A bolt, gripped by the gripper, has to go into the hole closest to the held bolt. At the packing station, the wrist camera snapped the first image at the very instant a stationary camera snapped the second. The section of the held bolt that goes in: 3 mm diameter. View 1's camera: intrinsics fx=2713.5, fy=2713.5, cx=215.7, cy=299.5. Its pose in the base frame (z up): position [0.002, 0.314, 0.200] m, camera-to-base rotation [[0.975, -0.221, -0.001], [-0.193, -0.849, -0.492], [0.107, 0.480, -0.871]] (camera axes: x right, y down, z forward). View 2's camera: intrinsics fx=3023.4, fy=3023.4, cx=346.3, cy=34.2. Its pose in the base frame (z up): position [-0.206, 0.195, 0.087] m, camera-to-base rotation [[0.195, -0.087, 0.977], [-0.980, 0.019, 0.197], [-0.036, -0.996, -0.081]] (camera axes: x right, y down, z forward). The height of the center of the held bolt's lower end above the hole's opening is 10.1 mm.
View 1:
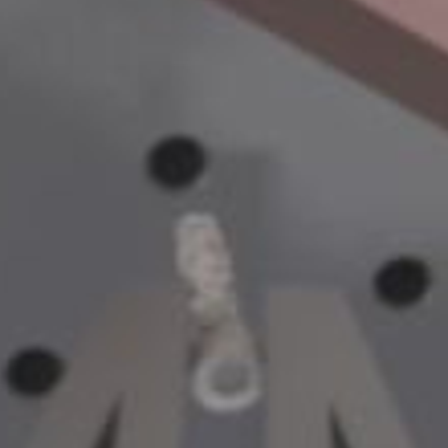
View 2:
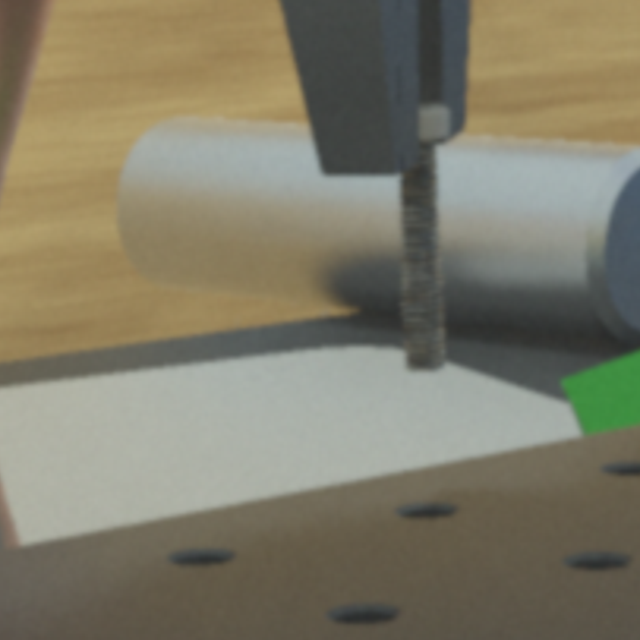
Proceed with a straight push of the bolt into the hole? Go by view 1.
Yes. It's lined up and straight, so guide it straight in.
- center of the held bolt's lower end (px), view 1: (197, 234)
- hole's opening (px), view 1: (177, 165)
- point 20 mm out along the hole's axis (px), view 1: (208, 307)
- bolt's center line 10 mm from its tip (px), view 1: (213, 308)
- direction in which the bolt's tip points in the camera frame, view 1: [-0.11, -0.48, 0.87]
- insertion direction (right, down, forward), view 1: [-0.11, -0.48, 0.87]
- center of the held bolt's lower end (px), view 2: (425, 368)
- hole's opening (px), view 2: (427, 510)
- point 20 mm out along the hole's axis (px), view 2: (418, 230)
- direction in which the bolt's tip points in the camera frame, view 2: [0.04, 1.00, 0.08]
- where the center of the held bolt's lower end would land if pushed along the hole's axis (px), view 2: (429, 509)
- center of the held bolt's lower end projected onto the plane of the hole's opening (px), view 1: (182, 165)
